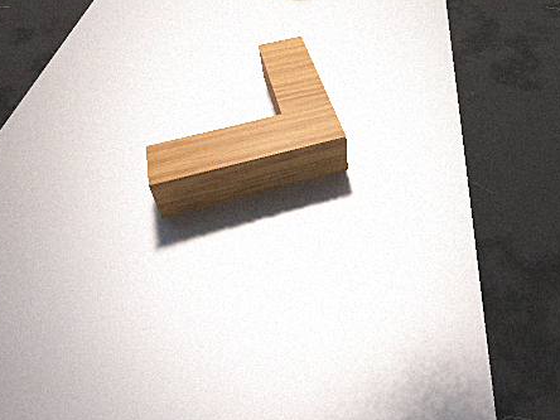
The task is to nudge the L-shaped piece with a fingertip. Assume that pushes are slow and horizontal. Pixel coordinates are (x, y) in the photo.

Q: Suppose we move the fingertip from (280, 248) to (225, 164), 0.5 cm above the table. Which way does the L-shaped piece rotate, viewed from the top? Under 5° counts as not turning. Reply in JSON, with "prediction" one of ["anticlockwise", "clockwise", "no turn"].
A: {"prediction": "clockwise"}
